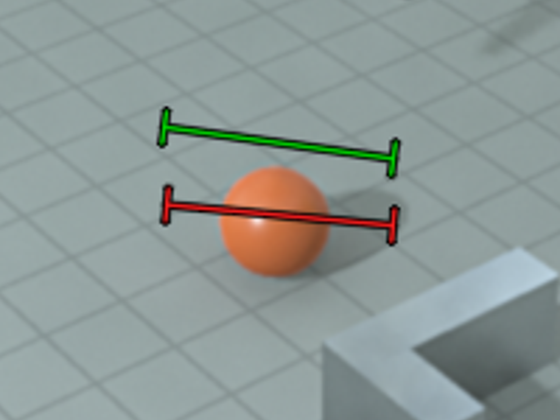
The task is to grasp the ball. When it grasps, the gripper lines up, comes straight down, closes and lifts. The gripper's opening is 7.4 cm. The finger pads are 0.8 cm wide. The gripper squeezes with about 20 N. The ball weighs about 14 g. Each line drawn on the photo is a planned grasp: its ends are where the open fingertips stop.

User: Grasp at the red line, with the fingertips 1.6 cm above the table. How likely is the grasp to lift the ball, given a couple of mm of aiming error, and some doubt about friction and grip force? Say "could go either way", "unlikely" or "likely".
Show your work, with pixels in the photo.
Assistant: Open fingertips: (166, 204) and (393, 225)
Way in: clear.
The fingers overlap it by 1.9 cm from their tips.
Width at the pads: 3.4 cm
Once gripped, the pads press on it about 10° from head-on.
Weight: about 14 g
Center of mass: (275, 222), 0.6 cm horizontally from the middle of where it's gripped
The pads can hold that.
Answer: likely
